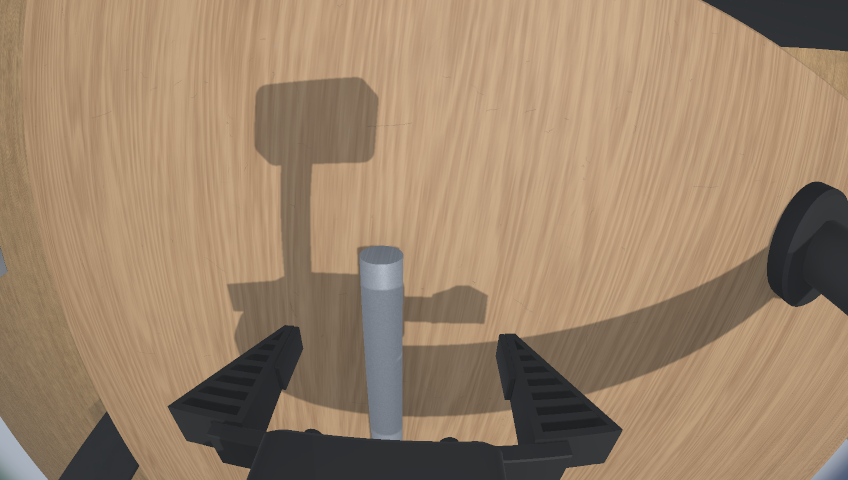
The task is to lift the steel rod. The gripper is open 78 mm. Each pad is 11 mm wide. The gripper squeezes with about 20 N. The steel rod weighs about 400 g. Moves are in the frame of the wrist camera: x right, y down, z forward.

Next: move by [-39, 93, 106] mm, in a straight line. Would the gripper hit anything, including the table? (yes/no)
yes

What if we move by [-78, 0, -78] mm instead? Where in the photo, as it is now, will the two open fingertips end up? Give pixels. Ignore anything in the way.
[20, 364] and [199, 429]

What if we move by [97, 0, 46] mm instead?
[517, 316] and [645, 312]

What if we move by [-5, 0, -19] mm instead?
[272, 349] and [491, 359]

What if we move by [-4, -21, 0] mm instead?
[289, 285] and [487, 292]
